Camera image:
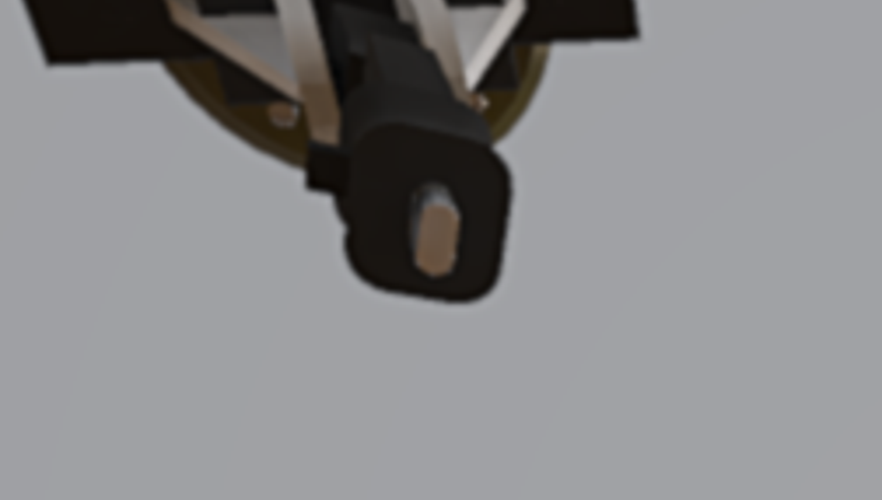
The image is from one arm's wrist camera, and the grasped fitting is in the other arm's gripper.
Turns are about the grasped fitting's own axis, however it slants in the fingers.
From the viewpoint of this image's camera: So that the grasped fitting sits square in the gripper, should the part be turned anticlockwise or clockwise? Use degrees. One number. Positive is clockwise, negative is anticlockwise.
-18
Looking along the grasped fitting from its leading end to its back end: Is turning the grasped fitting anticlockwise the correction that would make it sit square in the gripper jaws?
yes
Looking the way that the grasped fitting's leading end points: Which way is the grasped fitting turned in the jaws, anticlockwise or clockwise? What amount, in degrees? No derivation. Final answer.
18° anticlockwise
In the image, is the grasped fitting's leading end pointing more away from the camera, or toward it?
toward
